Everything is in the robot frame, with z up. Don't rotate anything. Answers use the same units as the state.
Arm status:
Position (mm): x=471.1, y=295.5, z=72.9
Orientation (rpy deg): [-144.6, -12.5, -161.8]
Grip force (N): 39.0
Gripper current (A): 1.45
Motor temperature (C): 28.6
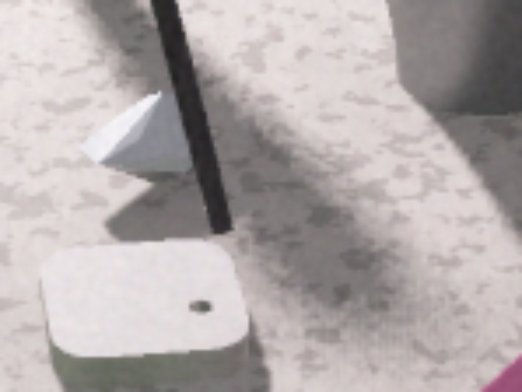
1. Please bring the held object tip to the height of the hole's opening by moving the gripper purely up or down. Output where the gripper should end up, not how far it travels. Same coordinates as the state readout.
x=471.1, y=295.5, z=59.1

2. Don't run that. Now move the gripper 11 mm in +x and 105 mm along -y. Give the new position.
x=482.1, y=190.5, z=72.9

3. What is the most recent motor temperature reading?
28.6 C
